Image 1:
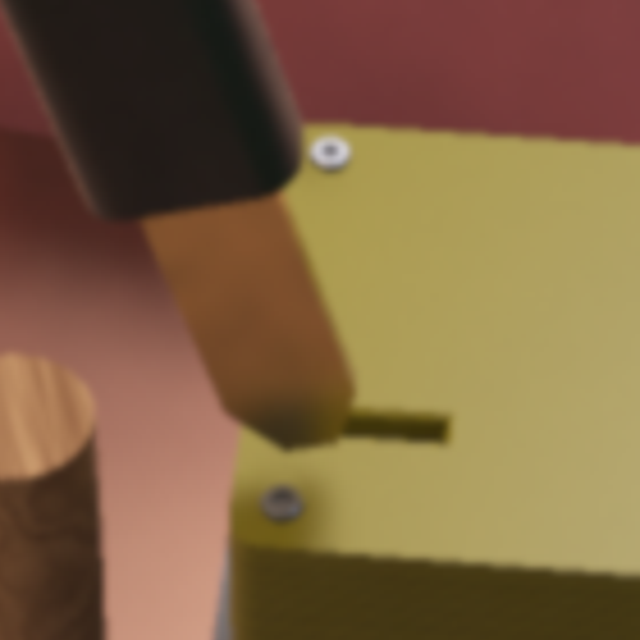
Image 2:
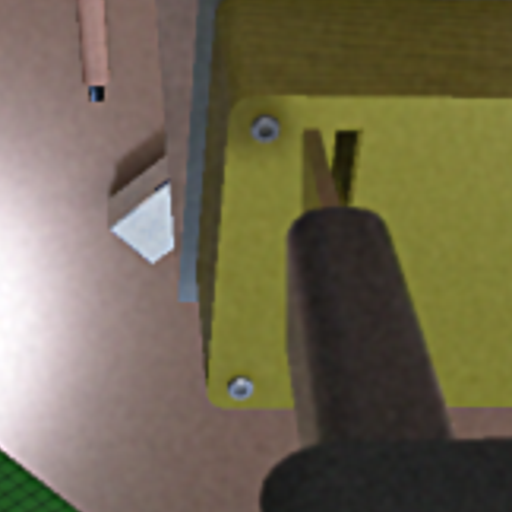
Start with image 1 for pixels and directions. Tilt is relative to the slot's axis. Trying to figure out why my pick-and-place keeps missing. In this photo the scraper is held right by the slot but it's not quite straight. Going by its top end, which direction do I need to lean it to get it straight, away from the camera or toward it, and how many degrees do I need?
Away from the camera, 2°
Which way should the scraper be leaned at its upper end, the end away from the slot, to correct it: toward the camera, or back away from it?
Back away from it
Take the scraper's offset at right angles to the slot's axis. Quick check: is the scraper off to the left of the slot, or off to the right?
It's off to the left.
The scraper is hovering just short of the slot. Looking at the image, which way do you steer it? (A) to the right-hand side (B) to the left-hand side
A
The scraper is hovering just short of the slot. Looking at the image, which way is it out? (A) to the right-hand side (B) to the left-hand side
B
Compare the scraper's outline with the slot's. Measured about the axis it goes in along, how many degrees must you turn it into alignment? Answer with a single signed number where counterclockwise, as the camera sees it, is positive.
-4 degrees
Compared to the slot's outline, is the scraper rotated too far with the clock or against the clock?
against
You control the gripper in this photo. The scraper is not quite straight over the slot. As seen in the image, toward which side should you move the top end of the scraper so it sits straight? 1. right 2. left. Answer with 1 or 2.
1
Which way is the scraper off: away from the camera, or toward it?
toward
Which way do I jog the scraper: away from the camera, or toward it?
away
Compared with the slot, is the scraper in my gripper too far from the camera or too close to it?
It's too close to the camera.
